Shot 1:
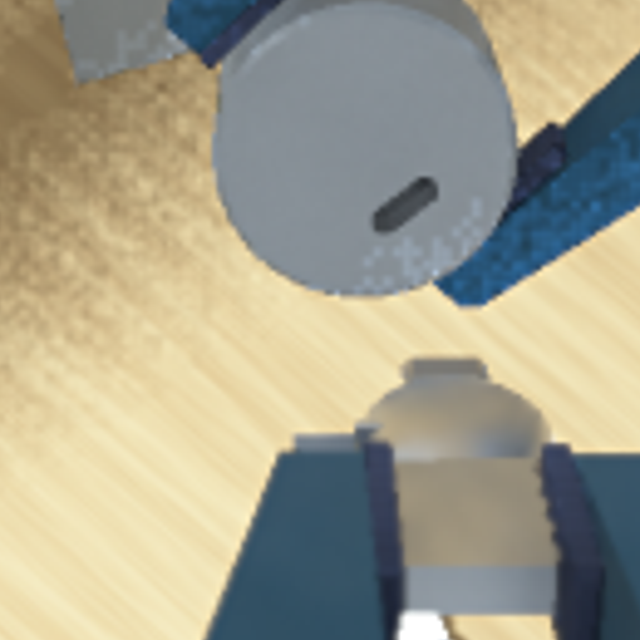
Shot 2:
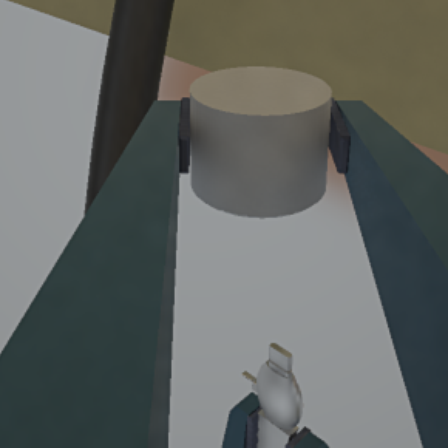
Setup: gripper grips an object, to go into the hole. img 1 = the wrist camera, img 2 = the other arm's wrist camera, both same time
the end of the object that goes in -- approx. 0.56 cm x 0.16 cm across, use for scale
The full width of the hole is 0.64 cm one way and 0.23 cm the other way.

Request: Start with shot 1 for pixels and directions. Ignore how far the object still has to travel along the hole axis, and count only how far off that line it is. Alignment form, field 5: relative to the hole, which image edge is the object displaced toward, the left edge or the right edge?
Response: Right edge
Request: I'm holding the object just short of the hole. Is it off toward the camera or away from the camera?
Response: It's off toward the camera.
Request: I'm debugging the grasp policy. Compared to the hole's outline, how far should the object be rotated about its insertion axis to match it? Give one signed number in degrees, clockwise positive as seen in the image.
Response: -38°
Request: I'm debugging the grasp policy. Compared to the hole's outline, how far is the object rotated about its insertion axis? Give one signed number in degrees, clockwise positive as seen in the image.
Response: 38°
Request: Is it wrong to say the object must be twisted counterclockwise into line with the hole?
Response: No
